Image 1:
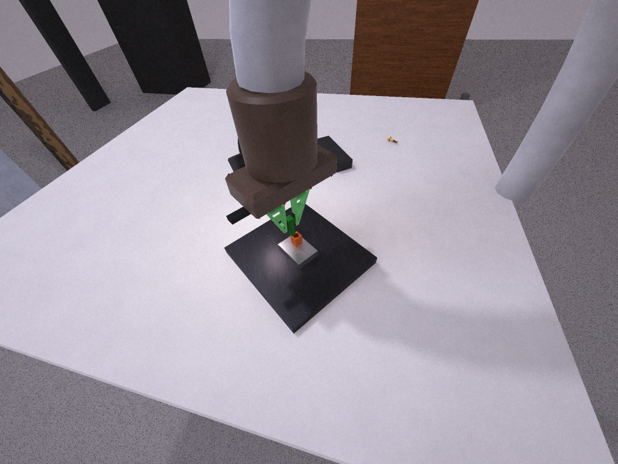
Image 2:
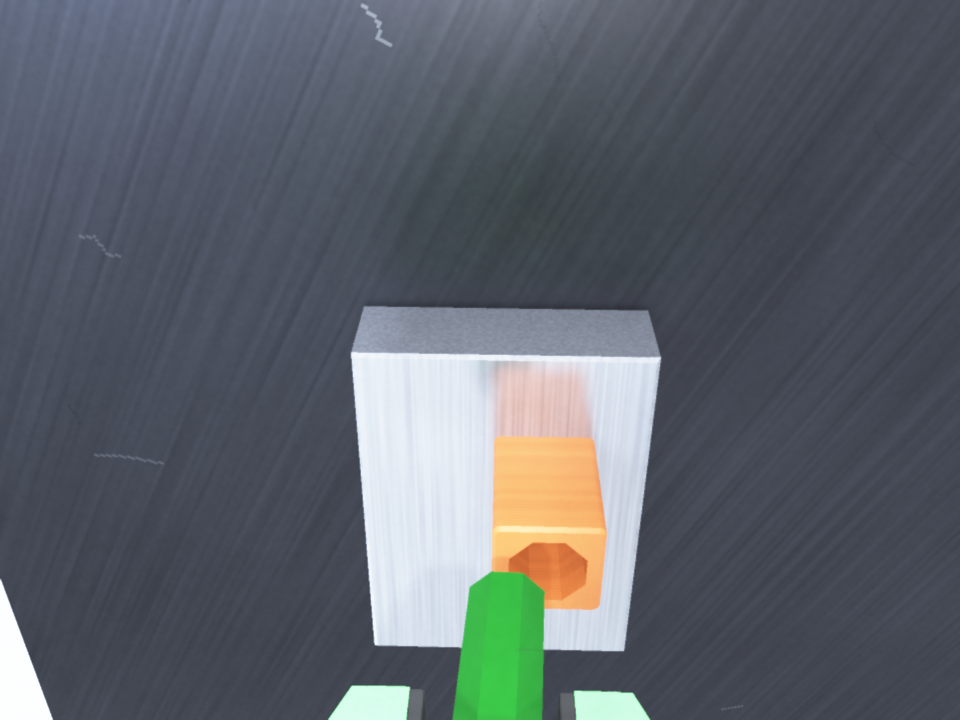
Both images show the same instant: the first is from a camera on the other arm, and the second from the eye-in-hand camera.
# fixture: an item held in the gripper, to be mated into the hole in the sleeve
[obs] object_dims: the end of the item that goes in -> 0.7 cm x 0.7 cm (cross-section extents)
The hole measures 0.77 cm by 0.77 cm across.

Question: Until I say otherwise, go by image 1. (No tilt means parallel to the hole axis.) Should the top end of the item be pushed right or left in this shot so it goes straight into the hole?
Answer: Right.
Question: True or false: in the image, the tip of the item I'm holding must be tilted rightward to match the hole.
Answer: False
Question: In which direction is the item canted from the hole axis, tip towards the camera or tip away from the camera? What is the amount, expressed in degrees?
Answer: 1° towards
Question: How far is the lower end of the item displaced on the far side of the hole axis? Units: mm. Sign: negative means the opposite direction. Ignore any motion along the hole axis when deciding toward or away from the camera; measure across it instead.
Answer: -1
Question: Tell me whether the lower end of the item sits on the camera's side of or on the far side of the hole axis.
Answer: Camera's side
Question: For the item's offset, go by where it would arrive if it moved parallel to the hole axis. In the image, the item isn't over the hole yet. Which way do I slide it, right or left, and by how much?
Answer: Right, 4 mm
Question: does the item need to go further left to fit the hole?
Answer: no
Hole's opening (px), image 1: (296, 235)
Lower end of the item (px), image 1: (292, 234)
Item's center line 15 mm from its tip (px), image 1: (290, 225)
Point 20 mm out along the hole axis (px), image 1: (294, 224)
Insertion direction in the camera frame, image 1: [0.05, 0.65, 0.75]
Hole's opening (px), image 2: (547, 572)
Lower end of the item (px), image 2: (506, 601)
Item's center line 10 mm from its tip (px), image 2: (500, 684)
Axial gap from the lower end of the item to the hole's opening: 5 mm
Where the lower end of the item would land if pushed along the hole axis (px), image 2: (506, 563)
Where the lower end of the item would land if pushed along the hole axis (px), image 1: (293, 236)
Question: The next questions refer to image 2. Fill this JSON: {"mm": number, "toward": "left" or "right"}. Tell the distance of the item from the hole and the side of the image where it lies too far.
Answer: {"mm": 4, "toward": "left"}
